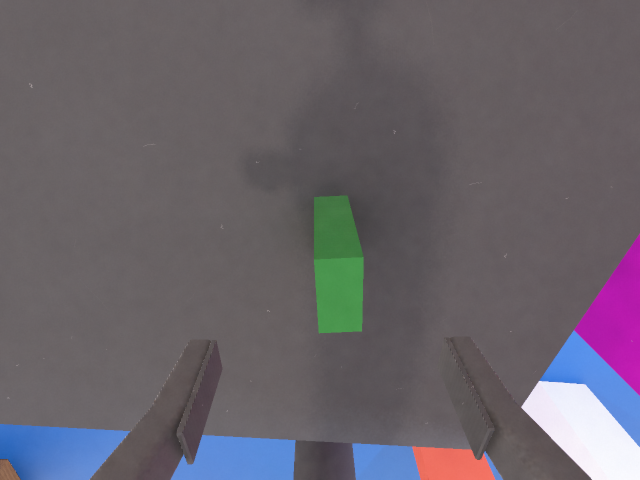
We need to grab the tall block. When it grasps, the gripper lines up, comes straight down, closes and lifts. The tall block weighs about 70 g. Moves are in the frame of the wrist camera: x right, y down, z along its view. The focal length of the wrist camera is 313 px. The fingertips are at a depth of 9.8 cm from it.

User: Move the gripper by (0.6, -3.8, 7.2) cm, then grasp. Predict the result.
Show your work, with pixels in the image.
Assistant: Open fingertips: (273, 235) and (399, 234)
Their height above the table: 4.6 cm
Way in: clear.
The fingers overlap it by 3.2 cm from their tips.
Width at the pads: 2.2 cm
Once gripped, the pads press on it head-on.
Weight: about 70 g
Center of mass: (334, 255), 1.9 cm horizontally from the middle of where it's gripped
The pads can hold that.
Answer: It's held firmly, and lifts cleanly.
